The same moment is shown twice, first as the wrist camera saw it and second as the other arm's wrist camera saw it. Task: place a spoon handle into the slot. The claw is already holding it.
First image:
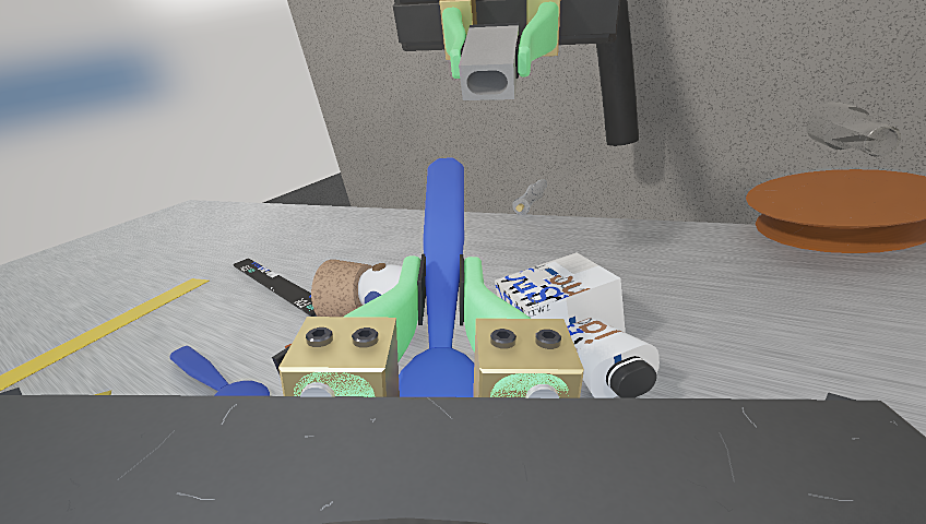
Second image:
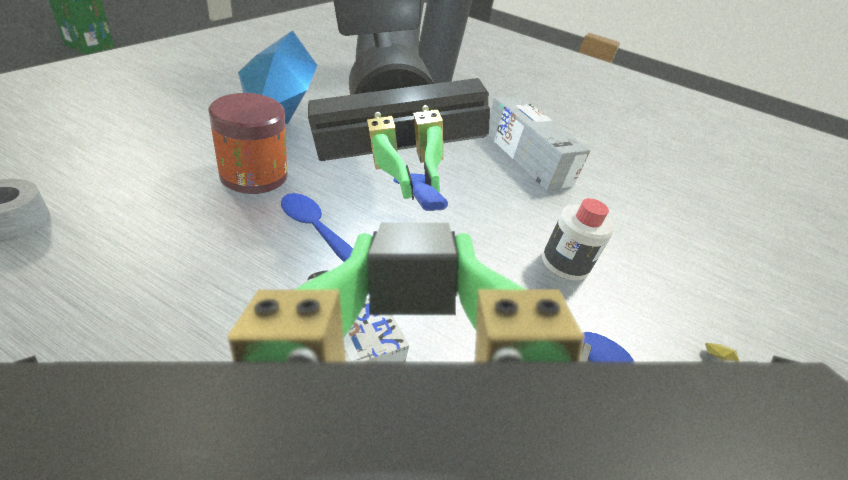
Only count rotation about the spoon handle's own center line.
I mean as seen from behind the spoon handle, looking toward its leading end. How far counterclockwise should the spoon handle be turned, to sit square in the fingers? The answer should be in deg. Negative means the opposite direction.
-5

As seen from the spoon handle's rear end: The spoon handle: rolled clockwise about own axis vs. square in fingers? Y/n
no

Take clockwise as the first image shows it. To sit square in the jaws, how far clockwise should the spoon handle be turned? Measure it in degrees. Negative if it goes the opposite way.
5
